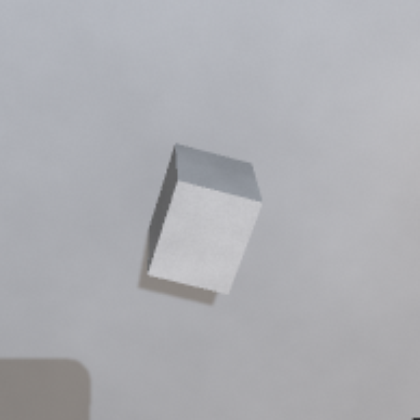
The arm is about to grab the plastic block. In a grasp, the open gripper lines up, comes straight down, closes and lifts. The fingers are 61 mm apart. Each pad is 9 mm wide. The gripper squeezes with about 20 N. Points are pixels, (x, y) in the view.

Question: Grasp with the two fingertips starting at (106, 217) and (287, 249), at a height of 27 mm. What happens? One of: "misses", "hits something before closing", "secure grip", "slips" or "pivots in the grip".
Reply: secure grip
